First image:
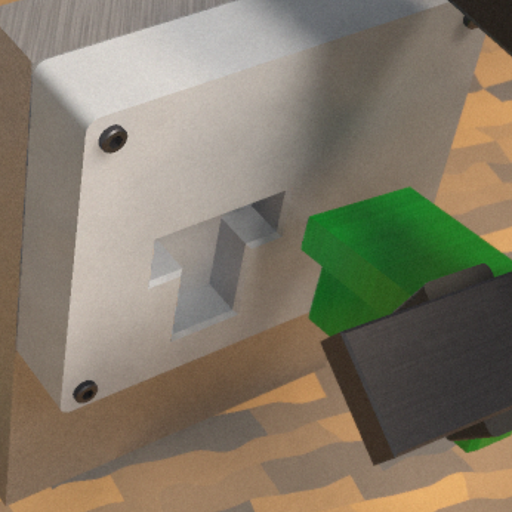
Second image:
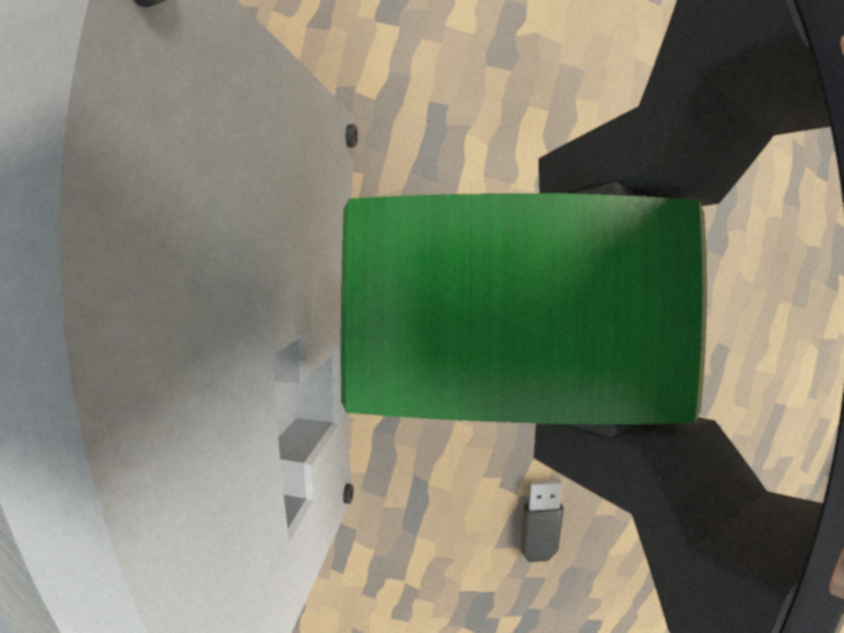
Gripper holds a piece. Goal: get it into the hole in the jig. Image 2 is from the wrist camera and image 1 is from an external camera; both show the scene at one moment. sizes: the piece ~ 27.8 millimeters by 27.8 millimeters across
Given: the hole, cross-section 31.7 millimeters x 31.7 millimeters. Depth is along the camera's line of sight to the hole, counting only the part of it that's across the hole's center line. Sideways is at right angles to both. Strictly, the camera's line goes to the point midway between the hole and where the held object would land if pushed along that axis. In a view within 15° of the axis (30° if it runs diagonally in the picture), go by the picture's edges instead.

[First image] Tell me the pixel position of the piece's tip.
(340, 254)
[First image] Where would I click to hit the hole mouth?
(214, 272)
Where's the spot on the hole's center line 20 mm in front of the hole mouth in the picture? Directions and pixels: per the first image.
(271, 336)
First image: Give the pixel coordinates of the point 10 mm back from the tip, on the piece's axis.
(374, 281)
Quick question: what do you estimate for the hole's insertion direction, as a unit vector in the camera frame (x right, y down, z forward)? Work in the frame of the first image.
[-0.50, -0.61, 0.62]
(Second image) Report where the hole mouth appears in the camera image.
(313, 417)
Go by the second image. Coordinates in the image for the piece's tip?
(370, 305)
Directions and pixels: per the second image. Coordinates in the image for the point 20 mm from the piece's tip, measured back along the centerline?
(498, 307)
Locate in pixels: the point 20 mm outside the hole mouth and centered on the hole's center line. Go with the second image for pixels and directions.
(420, 427)
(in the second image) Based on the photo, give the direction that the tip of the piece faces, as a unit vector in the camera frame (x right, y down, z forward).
[-0.98, -0.02, 0.19]
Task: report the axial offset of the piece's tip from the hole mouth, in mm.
11.8 mm
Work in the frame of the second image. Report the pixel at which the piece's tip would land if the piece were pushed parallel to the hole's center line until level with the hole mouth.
(300, 302)
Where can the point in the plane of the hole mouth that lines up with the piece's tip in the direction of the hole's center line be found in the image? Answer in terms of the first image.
(305, 219)
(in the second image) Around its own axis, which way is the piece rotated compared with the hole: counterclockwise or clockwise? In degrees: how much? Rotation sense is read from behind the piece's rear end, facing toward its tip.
Clockwise, 9°
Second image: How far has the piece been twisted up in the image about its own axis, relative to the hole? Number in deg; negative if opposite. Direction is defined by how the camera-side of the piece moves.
9
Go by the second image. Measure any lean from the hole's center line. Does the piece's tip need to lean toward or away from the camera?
It needs to lean toward the camera.
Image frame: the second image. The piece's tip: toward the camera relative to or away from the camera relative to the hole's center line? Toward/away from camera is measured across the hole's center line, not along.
Toward
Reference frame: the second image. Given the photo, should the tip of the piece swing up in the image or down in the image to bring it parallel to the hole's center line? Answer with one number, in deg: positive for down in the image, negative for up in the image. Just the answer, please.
-1
